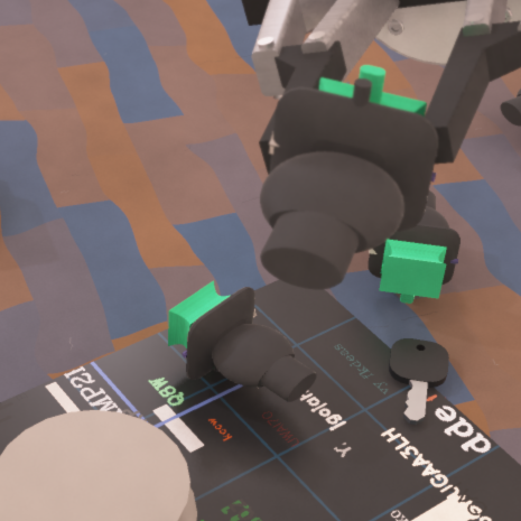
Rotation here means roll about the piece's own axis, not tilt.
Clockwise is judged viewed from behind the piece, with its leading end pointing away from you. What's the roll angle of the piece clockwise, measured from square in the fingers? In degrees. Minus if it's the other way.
-20
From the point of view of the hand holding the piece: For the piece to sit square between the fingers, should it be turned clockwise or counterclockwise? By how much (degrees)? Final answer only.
Clockwise, 20°
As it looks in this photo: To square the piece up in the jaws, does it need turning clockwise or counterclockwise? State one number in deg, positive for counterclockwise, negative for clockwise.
20
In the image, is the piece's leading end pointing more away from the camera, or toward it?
Toward
